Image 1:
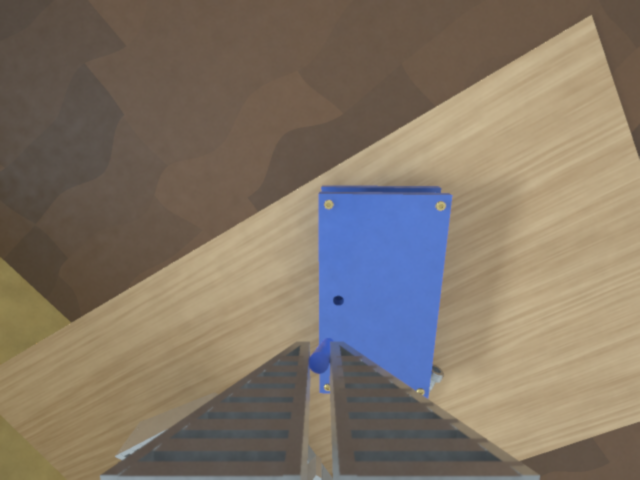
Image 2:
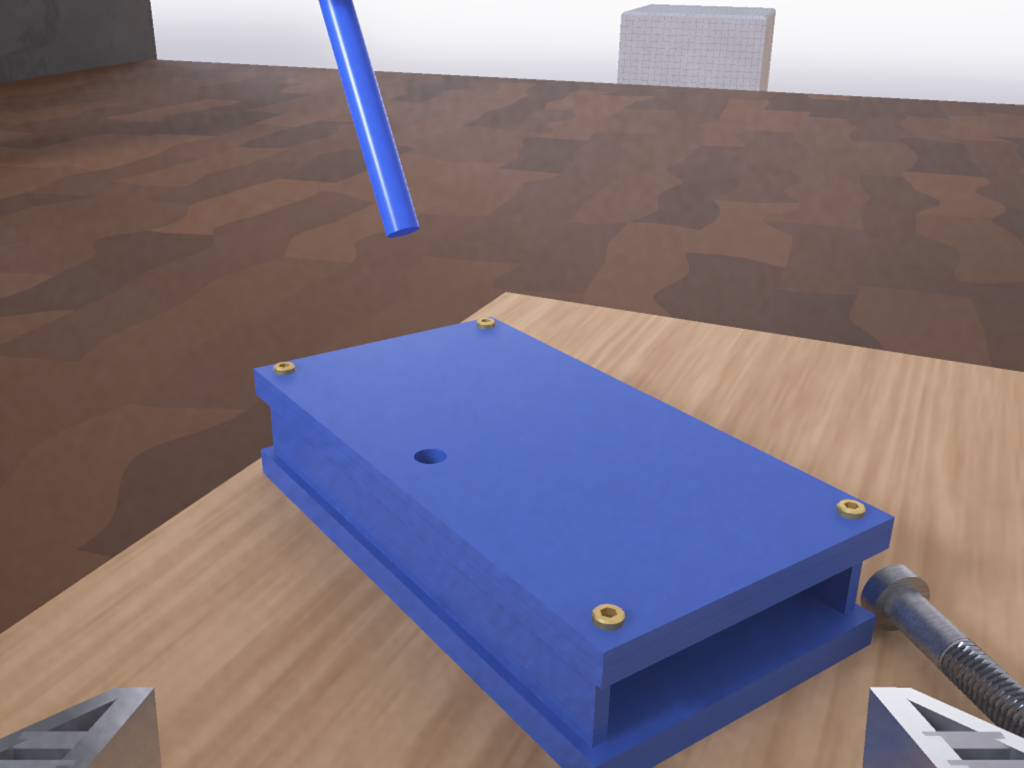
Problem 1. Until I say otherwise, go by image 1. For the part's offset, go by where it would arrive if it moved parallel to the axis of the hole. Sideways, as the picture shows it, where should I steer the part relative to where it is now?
Further right
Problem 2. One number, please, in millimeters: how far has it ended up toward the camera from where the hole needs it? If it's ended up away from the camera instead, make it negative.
+1.9 mm
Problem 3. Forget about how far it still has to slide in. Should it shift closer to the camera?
No
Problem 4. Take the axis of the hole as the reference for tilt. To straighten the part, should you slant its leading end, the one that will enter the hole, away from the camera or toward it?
toward
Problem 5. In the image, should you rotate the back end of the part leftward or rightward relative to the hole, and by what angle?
Rightward, 2°
